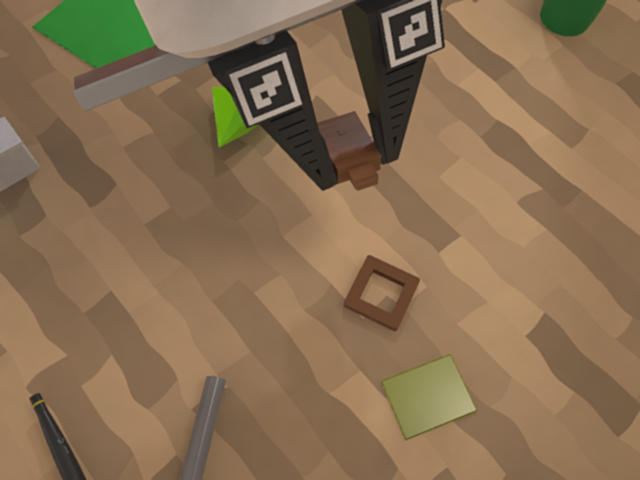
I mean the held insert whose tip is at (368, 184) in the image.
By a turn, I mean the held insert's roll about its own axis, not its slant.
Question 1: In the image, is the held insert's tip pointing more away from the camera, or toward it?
toward
